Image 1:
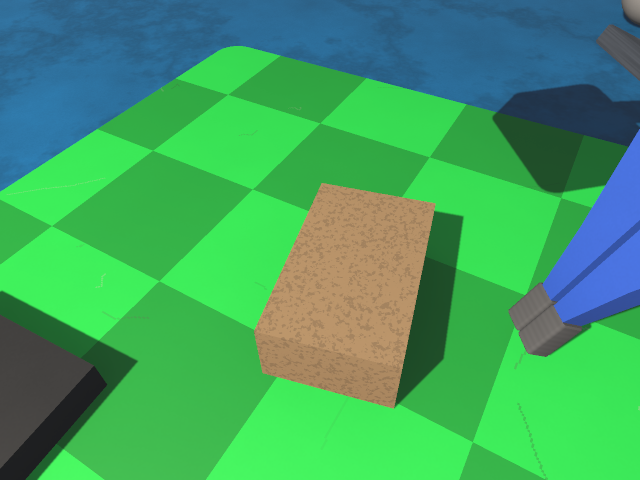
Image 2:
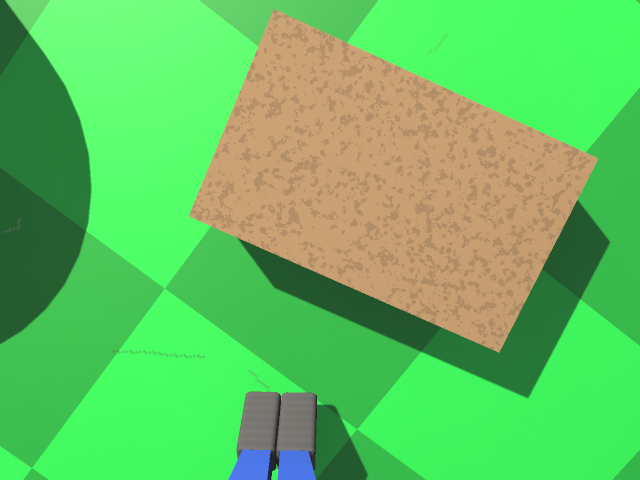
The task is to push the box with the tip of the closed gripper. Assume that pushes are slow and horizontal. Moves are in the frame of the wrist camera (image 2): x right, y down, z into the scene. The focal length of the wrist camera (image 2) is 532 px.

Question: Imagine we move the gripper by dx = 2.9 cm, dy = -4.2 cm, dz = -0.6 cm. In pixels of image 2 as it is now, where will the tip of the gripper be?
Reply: [404, 227]

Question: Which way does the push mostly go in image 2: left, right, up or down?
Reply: up

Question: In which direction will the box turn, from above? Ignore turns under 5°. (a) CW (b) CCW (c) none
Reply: b
